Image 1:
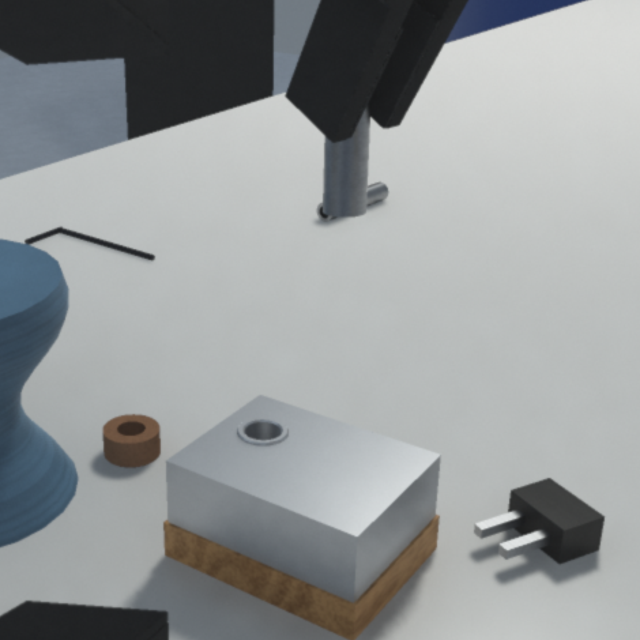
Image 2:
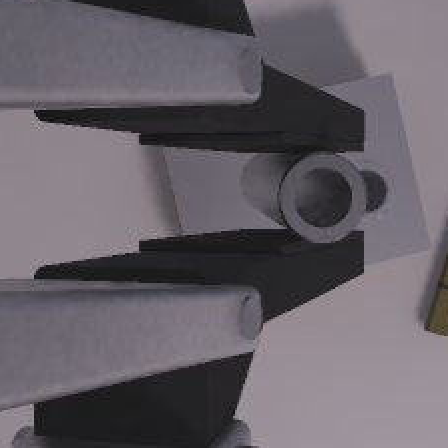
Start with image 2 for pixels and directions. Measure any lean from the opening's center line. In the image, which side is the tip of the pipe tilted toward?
Left
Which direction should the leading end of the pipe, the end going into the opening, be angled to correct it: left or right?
right
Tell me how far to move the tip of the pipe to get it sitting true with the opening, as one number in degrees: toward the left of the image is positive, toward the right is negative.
-2.6°
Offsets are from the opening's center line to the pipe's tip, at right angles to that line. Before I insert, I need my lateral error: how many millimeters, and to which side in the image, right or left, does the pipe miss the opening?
33.0 mm, left
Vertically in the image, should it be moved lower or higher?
Lower
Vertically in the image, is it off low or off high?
High
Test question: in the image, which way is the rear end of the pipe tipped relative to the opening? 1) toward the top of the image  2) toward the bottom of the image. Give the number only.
2
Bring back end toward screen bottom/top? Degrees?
Toward screen top, 2.2°
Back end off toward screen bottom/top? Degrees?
Toward screen bottom, 2.2°
